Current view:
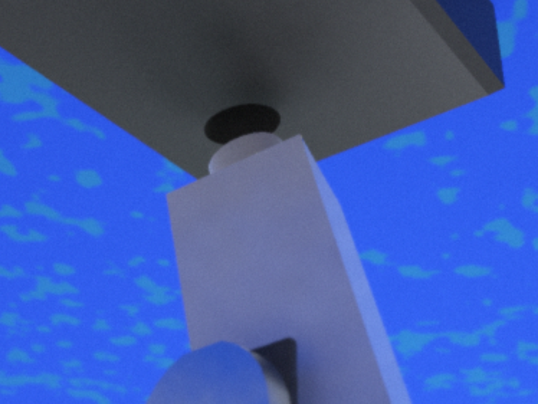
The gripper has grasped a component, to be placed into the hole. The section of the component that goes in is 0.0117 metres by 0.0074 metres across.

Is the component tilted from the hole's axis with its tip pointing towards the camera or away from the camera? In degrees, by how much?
away, 12°
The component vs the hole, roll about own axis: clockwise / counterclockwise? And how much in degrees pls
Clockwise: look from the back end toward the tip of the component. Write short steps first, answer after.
Across its tip, its midline runs from (212, 168) to (278, 138)
Matched to the hole, that would run from (217, 174) to (273, 132)
So it's rolled about 16° clockwise
So: clockwise, 16°
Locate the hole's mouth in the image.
(241, 125)
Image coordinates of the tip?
(245, 153)
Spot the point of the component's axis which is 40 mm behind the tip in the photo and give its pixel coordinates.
(307, 390)
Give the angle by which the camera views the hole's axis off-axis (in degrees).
53°
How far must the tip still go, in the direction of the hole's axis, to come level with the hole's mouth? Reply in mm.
5.7 mm
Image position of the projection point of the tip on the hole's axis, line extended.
(238, 155)
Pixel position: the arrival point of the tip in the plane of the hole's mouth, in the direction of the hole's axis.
(248, 123)
